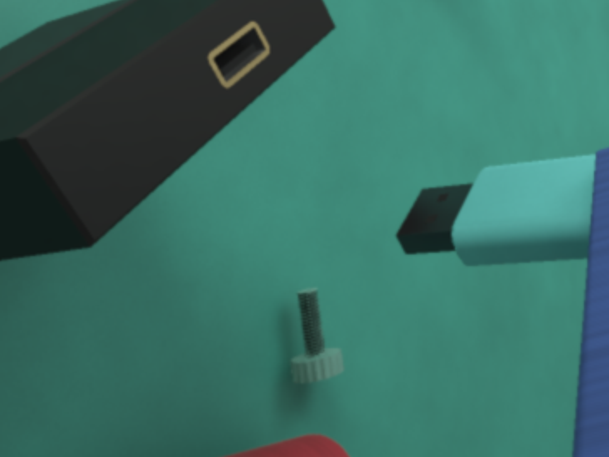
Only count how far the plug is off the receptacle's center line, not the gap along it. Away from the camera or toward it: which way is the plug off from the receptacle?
away

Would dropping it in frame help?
No

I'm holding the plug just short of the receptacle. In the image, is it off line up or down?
down

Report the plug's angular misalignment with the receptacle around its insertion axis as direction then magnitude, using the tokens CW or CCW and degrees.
CCW 4

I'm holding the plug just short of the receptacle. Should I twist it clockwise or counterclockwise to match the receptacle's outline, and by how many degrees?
Clockwise, 4 degrees.

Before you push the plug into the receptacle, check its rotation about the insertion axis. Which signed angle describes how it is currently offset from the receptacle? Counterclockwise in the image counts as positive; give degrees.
+4°

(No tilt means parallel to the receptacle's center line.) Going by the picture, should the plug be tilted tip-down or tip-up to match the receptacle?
tip-down
